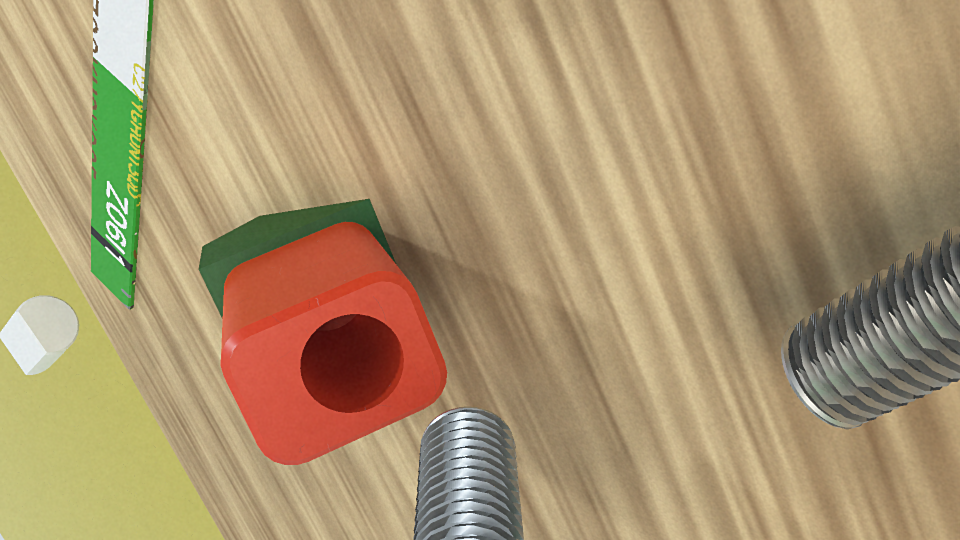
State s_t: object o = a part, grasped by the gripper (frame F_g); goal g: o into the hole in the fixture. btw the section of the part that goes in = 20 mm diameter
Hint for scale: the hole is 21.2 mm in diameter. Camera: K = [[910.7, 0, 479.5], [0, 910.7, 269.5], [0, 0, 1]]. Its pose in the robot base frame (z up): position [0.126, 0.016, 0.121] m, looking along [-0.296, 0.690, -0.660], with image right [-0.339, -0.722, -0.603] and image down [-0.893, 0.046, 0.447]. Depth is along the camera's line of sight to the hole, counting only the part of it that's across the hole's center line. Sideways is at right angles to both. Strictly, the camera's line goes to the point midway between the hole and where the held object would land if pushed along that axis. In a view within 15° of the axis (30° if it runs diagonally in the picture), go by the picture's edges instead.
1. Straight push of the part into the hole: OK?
No. Swing the part's rear end 16.4° right and 3.6° towards the camera, pivoting on its tip. Shift the part 13.3 mm left and 24.1 mm towards the camera. Then push it straight in.
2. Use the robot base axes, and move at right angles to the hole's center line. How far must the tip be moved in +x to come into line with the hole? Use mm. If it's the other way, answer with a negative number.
+23.2
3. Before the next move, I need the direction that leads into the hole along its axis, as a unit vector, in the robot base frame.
[0.00, 0.82, -0.57]
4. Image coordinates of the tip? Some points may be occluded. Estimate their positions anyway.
(467, 445)
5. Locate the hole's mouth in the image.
(352, 364)
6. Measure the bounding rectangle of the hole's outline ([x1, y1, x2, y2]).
[300, 314, 403, 412]
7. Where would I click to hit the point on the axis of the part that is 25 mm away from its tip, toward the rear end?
(468, 523)
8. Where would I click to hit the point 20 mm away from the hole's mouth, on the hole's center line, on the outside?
(366, 398)
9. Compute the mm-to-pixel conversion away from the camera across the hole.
4.6
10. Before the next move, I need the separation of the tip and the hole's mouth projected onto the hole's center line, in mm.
9.0 mm
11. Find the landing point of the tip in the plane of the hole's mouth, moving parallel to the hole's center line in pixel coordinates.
(457, 428)
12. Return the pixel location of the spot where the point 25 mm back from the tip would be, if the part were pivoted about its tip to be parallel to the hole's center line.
(501, 500)
